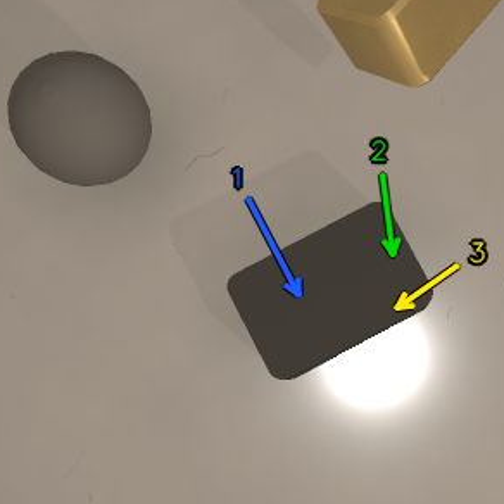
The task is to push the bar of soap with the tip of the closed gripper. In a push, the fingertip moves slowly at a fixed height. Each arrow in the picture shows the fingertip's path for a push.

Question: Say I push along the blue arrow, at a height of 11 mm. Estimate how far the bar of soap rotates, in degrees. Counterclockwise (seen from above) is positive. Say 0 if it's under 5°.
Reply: 27
